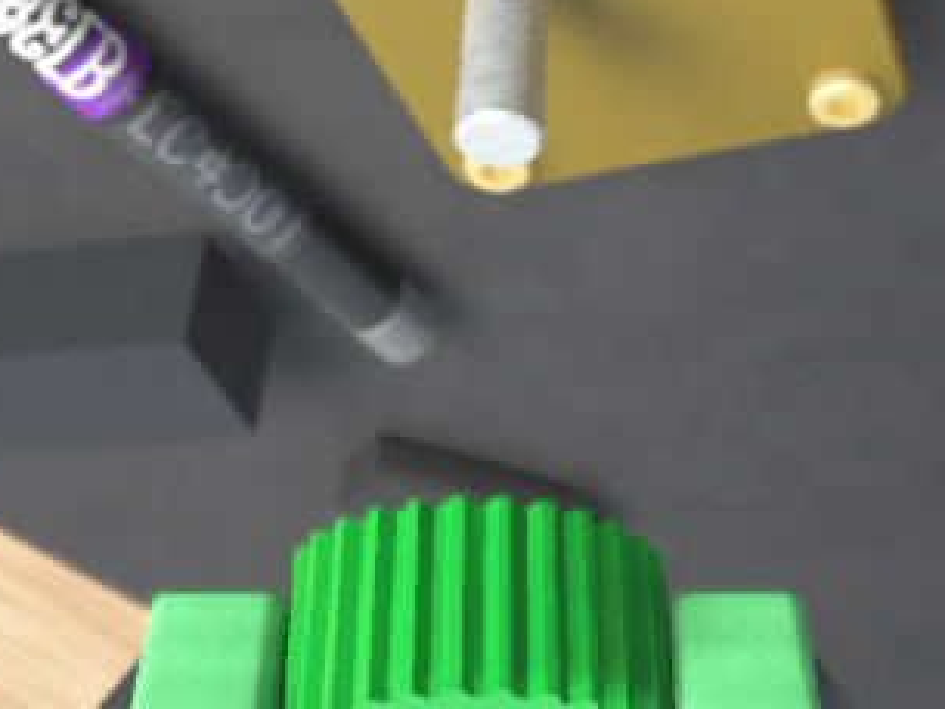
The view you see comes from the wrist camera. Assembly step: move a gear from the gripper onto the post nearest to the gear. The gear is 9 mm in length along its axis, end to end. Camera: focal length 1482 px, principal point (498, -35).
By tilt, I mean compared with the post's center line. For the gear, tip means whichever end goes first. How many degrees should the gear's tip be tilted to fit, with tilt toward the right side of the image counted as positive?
3°
